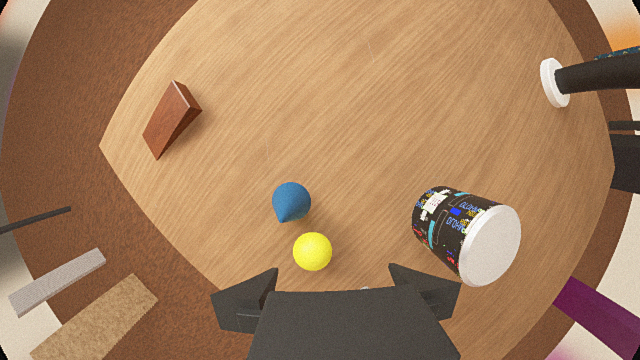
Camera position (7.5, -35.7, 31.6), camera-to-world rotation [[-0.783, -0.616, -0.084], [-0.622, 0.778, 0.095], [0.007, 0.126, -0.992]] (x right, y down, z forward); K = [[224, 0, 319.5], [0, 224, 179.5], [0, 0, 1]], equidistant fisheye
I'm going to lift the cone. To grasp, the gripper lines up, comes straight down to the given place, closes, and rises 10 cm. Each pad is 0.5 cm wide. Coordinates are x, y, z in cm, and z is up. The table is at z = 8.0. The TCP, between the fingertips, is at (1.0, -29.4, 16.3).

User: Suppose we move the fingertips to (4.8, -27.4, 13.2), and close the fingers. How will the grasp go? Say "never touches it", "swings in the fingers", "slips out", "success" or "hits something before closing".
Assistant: never touches it

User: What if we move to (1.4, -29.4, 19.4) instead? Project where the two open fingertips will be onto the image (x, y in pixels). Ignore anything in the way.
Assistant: (265, 288) and (396, 283)

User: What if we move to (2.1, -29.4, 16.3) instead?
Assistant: (266, 261) and (378, 258)
